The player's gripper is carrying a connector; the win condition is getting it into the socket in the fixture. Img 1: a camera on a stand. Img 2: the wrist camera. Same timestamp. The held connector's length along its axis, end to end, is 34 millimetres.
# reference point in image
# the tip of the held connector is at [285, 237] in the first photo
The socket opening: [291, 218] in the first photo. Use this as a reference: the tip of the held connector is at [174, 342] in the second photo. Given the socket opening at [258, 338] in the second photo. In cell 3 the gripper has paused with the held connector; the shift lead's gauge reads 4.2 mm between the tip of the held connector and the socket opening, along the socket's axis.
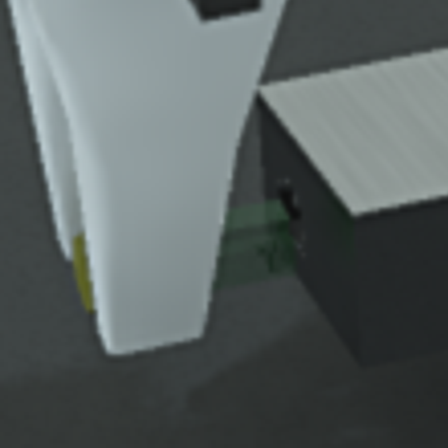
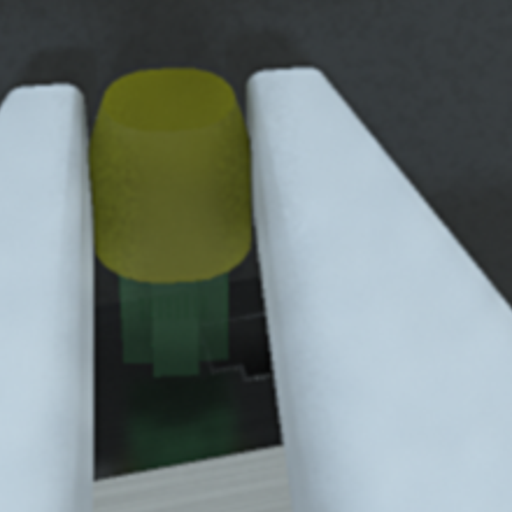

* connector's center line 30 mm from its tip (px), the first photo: [104, 270]
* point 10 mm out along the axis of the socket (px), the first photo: [233, 230]
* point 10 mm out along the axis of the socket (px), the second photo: [256, 274]
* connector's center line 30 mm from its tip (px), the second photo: [169, 129]
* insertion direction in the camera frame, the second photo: [0.07, 0.78, 0.63]
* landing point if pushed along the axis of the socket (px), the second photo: [176, 369]
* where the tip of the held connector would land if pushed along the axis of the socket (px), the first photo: [310, 232]

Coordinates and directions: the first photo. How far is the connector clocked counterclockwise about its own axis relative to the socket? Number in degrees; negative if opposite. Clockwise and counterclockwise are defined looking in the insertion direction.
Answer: -9.8

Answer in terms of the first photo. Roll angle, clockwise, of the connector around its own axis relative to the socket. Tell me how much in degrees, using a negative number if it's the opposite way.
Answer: 9.8

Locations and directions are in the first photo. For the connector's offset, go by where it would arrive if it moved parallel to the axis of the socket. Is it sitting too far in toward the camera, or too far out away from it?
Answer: Too far in toward the camera

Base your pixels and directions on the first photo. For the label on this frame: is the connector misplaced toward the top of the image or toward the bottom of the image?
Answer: Bottom

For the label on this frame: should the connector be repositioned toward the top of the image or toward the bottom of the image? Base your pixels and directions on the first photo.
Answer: Top

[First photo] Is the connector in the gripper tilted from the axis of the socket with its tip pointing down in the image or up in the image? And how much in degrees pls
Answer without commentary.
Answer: down, 1.5°

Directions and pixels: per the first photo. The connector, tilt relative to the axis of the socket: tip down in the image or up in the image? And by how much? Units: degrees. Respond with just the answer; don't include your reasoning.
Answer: down, 1.5°
